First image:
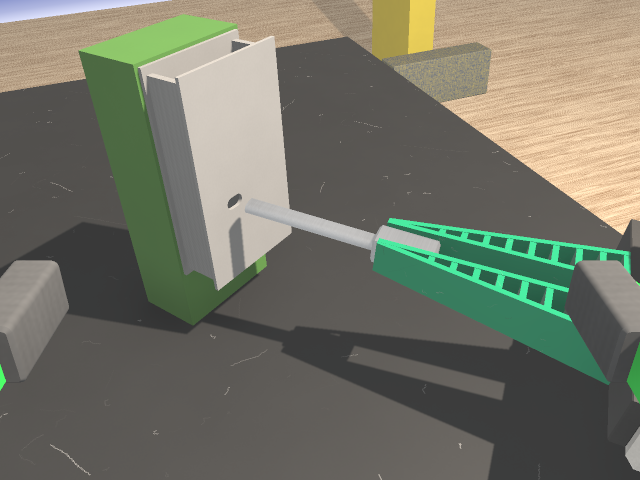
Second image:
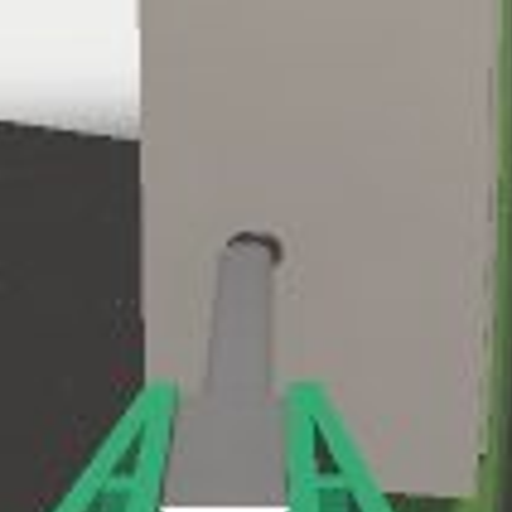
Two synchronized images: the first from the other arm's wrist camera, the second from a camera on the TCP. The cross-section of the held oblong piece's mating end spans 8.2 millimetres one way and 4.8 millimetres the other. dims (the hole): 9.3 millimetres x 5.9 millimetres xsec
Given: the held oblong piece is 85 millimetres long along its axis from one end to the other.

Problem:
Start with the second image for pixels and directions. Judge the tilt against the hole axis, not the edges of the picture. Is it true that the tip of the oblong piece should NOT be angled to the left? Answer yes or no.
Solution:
yes
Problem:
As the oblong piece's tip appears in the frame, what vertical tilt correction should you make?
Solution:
Tip tilted down
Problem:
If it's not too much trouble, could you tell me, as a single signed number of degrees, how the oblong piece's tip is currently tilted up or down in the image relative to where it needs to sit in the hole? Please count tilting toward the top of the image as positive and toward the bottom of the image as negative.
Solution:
+7°
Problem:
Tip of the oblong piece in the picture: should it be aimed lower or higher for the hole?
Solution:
lower
